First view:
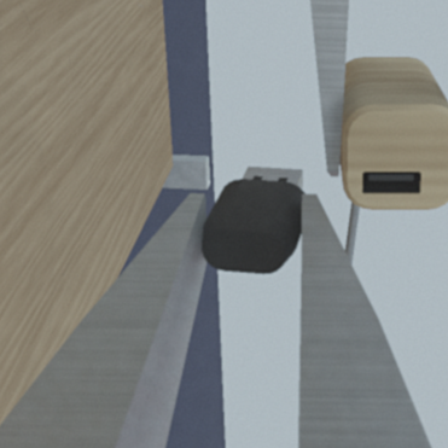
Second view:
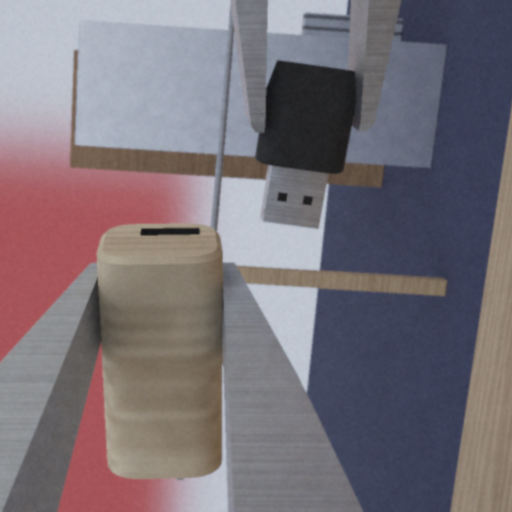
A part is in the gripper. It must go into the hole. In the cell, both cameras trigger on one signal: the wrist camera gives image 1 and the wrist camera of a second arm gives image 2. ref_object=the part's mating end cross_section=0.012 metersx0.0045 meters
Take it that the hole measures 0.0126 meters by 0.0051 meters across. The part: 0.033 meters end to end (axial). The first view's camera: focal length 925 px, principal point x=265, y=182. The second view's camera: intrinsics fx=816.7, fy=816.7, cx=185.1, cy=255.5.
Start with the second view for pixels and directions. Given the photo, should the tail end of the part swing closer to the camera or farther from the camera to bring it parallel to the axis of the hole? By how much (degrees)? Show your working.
If it were straight, the part would be seen about 73° from end-on
It's seen about 80° from end-on
Its tail end leans 80 - 73 = 7° farther from the camera, so its tip points closer to the camera
Final answer: 7° closer
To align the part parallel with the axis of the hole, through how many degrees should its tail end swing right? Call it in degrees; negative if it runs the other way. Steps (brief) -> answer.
Tip at x=288, y=223
30 mm back along its center line: x=313, y=78
If it were straight, that would be at x=293, y=78
The difference has a component of 21.8 px right
At about 5.06 px/mm, that's 21.8 / 5.06 = 4.3 mm
Its tail end leans asin(4.3 / 30) = 8° that way, so its tip points left
Final answer: -8
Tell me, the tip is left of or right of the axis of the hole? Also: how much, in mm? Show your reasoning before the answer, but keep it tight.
Tip at x=288, y=223, hole at x=170, y=231
Gap along the axis ≈ 1.9 mm
Pushed straight in, it lands at x=288, y=232
Its miss has a component of 118.5 px right
Scale that way ≈ 4.74 px/mm
Offset = 118.5 / 4.74 = 25.0 mm
Final answer: 25.0 mm right
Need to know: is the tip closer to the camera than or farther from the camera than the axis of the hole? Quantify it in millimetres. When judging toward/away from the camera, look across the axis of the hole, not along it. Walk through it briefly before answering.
The second view: tip at x=288, y=223, hole at x=170, y=231
The first view: tip at x=275, y=176, hole at x=391, y=182
Let g be the gap along the axis, d the offset away from the second view's camera, and s the offset to the right in the second view
s ≈ 25.0 mm
In the second view it looks 1.1 mm out along the axis: 0.95 g + 0.3 d - 0.02 s = 1.1
In the first view it looks -7.3 mm out along the axis: 0.34 g + 0.89 d - 0.31 s = -7.3
Solving: g = 1.7 mm, d = -0.2 mm
Final answer: 0.2 mm closer
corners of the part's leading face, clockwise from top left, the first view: x=247, y=165, x=303, y=168, x=303, y=188, x=248, y=184
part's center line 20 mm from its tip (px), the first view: x=256, y=220
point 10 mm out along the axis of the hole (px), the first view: x=395, y=199
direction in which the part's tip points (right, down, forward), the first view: [0.19, -0.43, 0.88]
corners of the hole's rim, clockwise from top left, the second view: x=140, y=228, x=199, y=227, x=200, y=234, x=139, y=235
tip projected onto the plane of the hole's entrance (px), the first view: x=275, y=173
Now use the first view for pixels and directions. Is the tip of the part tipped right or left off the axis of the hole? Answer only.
right
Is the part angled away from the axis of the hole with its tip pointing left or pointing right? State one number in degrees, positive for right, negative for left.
9
